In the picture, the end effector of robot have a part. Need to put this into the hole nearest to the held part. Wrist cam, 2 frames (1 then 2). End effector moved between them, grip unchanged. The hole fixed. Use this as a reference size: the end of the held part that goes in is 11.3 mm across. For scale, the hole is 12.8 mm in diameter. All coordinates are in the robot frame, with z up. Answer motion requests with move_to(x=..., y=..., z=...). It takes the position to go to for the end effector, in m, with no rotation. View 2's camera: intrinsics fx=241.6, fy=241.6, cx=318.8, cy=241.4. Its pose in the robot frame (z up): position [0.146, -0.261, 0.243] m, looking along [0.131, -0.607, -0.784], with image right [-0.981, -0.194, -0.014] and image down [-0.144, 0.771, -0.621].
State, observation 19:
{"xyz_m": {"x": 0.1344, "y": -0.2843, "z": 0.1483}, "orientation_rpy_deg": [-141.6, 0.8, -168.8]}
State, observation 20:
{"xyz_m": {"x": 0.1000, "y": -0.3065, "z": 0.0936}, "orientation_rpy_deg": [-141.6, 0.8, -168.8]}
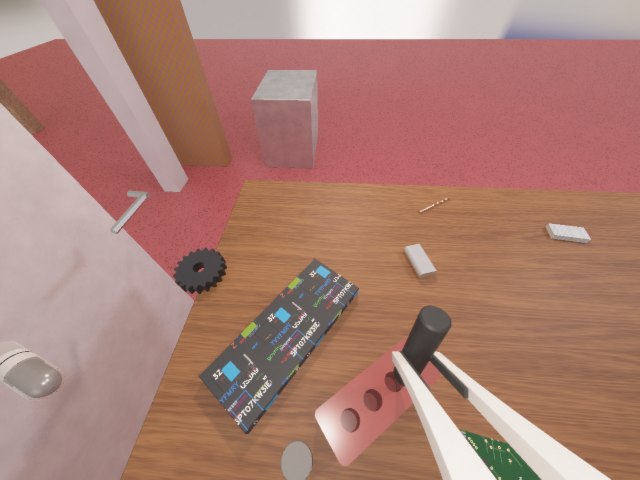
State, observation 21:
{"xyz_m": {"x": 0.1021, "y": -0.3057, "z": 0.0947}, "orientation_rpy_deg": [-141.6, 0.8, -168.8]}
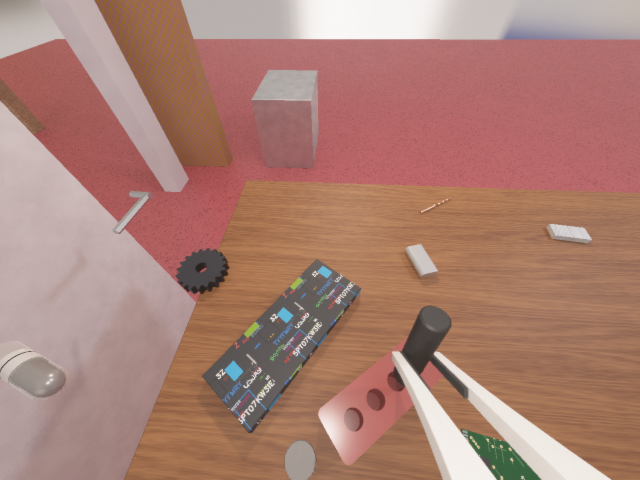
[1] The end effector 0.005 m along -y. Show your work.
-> Now at {"x": 0.1021, "y": -0.3057, "z": 0.0947}
Move by {"x": 0.0000, "y": -0.0050, "z": 0.0000}
x: 0.1021 + 0.0000 = 0.1021
y: -0.3057 - 0.0050 = -0.3107
z: 0.0947 + 0.0000 = 0.0947
Answer: move_to(x=0.1021, y=-0.3107, z=0.0947)

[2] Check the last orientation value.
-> [-141.6, 0.8, -168.8]

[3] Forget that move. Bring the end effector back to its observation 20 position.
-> move_to(x=0.1000, y=-0.3065, z=0.0936)

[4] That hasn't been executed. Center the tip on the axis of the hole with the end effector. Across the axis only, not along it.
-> move_to(x=0.1027, y=-0.3095, z=0.0947)
